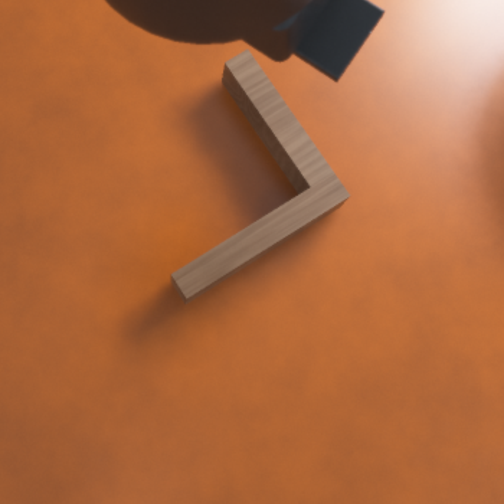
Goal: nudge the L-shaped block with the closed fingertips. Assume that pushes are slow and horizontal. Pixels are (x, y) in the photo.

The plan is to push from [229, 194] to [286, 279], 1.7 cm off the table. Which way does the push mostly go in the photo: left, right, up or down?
down

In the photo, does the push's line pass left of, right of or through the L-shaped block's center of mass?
Left of it

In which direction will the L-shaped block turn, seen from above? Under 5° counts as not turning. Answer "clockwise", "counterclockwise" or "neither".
counterclockwise
